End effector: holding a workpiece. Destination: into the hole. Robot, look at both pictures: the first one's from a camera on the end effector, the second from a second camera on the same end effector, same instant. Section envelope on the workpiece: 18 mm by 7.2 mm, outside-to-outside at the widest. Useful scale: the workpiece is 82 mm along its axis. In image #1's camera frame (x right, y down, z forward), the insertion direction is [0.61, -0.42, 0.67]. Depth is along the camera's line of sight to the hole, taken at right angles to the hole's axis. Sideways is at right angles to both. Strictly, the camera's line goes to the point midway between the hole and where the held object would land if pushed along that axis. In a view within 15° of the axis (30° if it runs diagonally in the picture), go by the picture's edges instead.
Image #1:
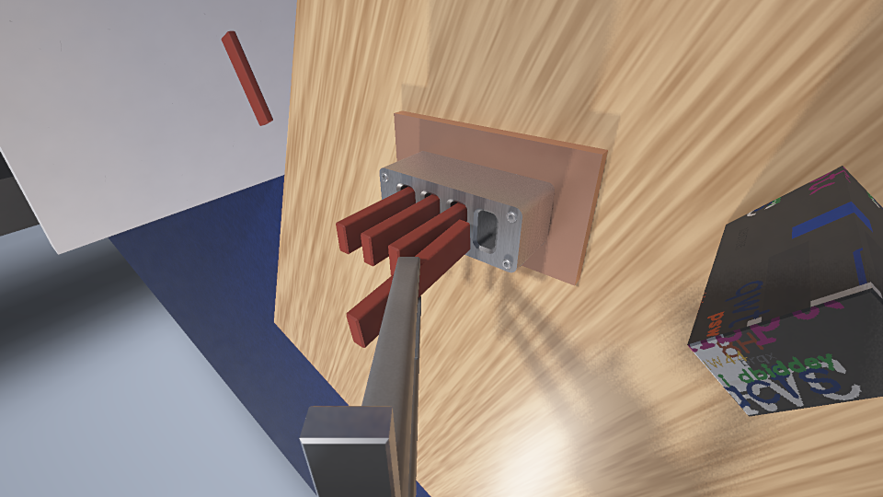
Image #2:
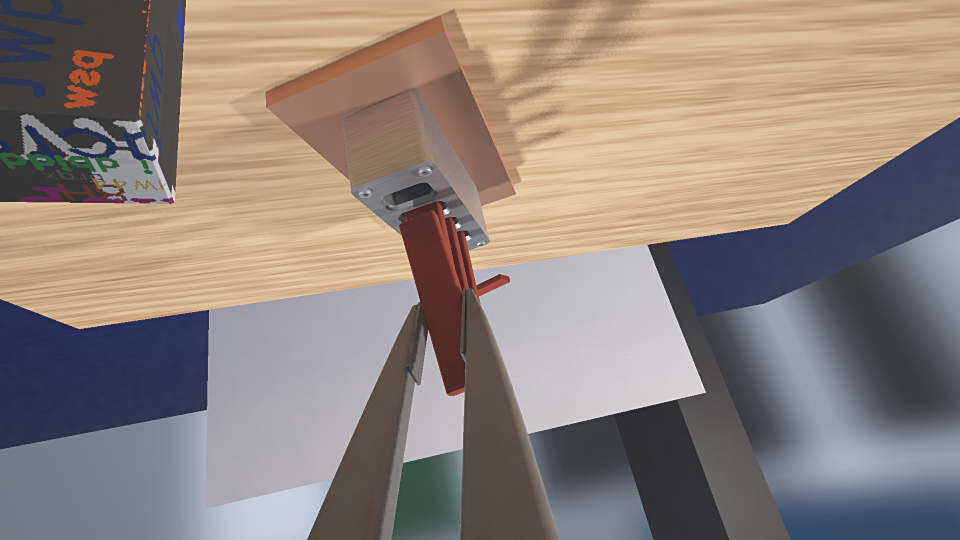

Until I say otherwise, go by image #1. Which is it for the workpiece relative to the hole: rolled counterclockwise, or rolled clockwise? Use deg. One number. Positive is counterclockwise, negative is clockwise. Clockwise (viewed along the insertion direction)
-1
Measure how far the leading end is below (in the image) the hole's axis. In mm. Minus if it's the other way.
-5.1
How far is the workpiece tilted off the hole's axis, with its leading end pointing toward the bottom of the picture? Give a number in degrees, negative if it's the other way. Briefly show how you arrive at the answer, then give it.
Leading end at [465, 234]
50 mm back along its center line: [404, 287]
If it were straight, that would be at [403, 279]
The difference has a component of 7.8 px toward the bottom of the picture
At about 2.19 px/mm, that's 7.8 / 2.19 = 3.6 mm
Its rear end leans asin(3.6 / 50) = 4° that way, so its leading end points toward the top of the picture
Answer: -4
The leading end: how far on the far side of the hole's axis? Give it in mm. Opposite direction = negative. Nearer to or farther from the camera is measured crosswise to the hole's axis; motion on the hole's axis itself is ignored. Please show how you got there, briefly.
Image #1: leading end at [465, 234], hole at [484, 231]
Image #2: leading end at [417, 219], hole at [408, 197]
Let g be the gap along the axis, d the offset away from image #1's camera, and s the offset downward in image #1
s ≈ -5.1 mm
In image #1 it looks 9.1 mm out along the axis: 0.66 g + 0.75 d + 0.01 s = 9.1
In image #2 it looks 2.4 mm across the axis (right is positive): 0.92 d + 0.38 s = 2.4
Solving: g = 8.5 mm, d = 4.7 mm
Answer: 4.7
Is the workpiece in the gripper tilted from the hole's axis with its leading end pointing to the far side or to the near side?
Near side
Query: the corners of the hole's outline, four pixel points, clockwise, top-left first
[476, 210], [495, 216], [492, 252], [474, 245]
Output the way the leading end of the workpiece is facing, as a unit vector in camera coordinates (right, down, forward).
[0.60, -0.51, 0.61]
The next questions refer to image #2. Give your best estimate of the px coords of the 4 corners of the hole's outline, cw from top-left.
[380, 199], [426, 183], [435, 195], [392, 210]
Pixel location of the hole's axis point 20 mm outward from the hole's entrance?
[415, 235]
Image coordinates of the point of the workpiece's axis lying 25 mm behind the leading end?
[432, 265]
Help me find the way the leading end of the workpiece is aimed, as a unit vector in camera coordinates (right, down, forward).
[-0.31, -0.87, 0.39]
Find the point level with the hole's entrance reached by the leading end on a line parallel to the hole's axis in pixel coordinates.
[415, 203]
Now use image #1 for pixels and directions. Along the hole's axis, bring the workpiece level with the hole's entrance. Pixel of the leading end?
[474, 227]
